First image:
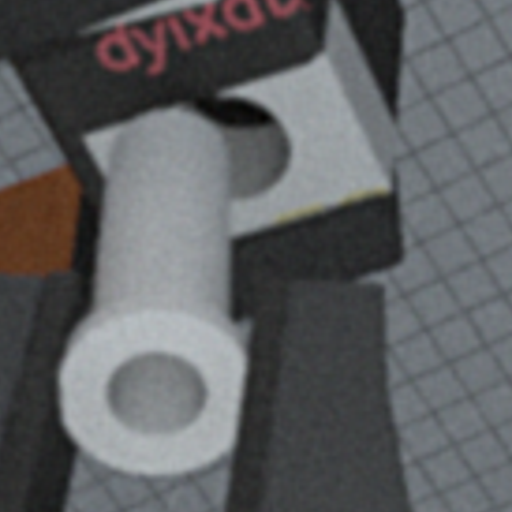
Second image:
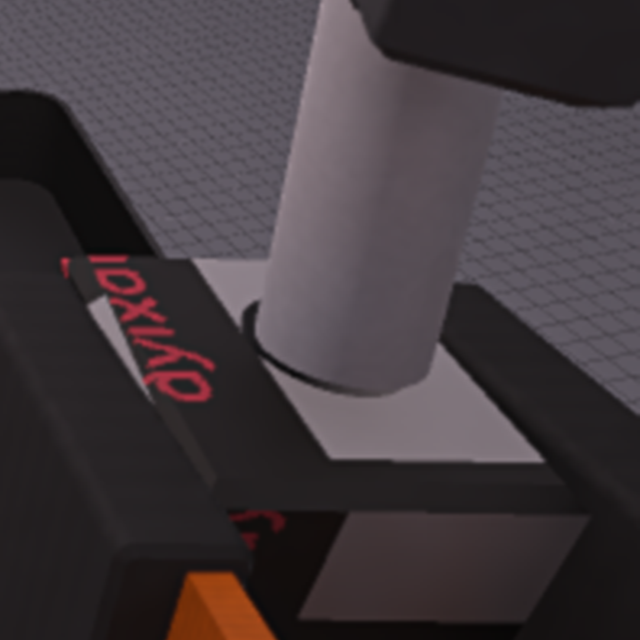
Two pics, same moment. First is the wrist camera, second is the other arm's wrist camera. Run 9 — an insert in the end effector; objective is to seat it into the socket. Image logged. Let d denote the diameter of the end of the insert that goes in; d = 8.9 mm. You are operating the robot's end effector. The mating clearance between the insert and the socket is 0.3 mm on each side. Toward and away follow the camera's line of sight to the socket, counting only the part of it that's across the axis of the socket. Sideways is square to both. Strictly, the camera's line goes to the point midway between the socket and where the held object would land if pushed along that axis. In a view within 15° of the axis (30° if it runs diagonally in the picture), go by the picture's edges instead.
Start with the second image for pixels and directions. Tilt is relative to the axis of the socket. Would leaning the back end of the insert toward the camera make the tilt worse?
No
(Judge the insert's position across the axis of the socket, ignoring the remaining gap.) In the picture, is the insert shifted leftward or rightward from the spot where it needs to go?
It's shifted rightward.
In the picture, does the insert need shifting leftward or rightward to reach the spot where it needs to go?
It needs shifting leftward.
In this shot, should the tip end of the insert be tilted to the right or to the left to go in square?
It should be tilted to the left.
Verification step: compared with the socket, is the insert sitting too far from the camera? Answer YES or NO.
NO
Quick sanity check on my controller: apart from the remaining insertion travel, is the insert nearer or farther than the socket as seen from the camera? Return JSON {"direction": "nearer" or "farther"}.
{"direction": "nearer"}
